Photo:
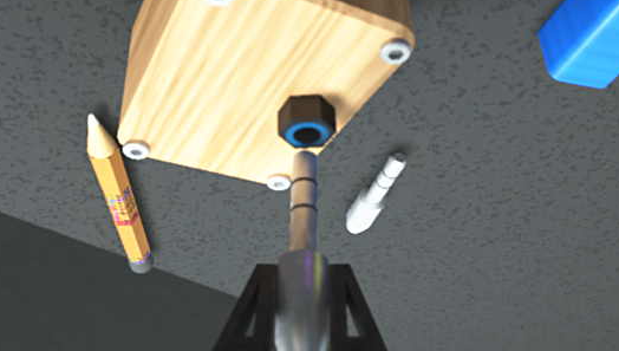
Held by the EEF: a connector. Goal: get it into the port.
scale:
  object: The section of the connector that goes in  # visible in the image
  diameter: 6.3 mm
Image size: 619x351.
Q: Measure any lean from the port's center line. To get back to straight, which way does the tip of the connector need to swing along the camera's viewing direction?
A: Toward the camera
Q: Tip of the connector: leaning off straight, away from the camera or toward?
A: Away
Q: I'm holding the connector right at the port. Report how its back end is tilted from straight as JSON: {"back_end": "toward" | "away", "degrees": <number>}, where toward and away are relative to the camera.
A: {"back_end": "toward", "degrees": 4.5}
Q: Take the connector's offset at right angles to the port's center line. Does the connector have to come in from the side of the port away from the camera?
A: Yes
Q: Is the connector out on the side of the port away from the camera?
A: Yes
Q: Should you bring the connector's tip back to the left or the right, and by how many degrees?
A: The left, 2.4°
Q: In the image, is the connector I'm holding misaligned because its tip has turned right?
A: Yes
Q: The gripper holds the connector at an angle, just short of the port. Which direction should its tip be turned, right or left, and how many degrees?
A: Left, 2.4 degrees
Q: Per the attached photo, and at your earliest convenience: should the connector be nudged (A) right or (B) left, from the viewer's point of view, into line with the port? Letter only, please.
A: A
